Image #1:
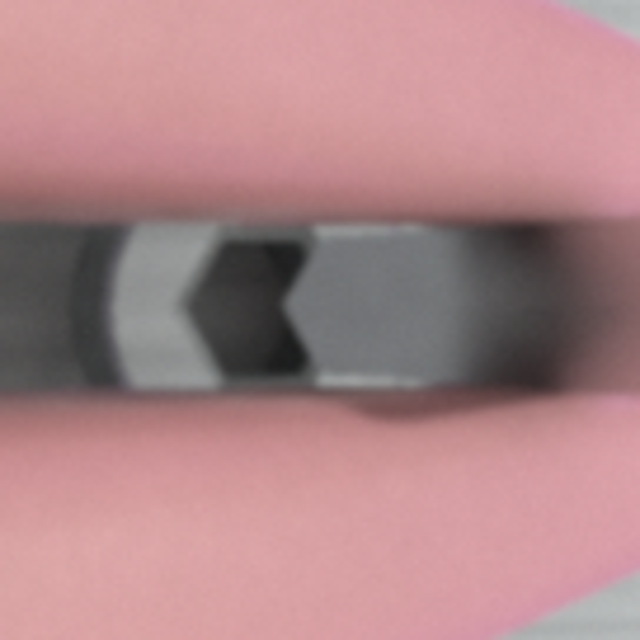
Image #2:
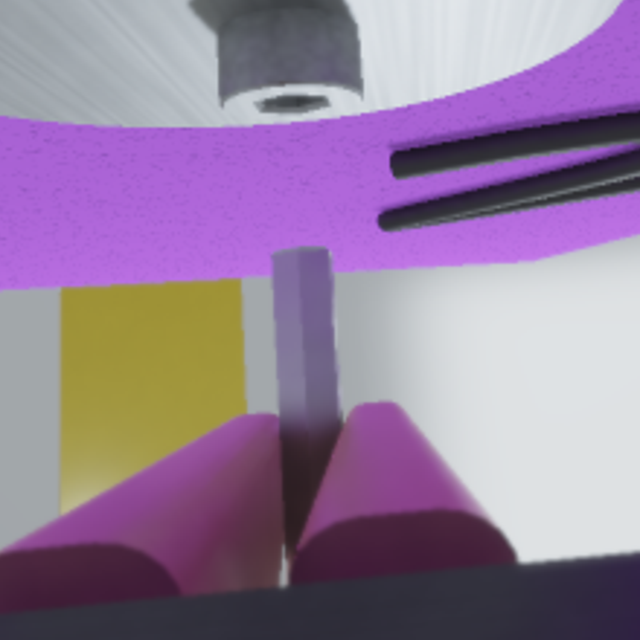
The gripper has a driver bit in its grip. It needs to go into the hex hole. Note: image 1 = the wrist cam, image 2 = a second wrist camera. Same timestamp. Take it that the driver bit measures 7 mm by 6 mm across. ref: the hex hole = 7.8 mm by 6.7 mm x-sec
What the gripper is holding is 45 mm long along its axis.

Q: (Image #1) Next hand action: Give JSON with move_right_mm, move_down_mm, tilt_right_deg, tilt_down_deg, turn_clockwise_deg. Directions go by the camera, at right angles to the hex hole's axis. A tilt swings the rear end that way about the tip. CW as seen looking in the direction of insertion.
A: {"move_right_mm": 0.1, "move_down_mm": 0.1, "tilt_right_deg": 0, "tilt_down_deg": 0, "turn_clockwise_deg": 0}
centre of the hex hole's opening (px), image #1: [265, 308]
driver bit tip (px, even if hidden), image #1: [357, 305]
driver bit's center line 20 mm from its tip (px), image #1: [505, 305]
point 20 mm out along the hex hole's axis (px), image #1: [386, 308]
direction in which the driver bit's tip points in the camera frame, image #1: [-0.35, 0.00, 0.94]
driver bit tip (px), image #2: [302, 249]
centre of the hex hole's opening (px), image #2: [292, 104]
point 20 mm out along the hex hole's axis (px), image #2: [303, 286]
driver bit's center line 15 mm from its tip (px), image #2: [310, 395]
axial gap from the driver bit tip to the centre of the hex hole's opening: 16.1 mm
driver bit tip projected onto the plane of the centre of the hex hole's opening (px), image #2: [293, 104]
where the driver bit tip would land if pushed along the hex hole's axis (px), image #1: [263, 306]
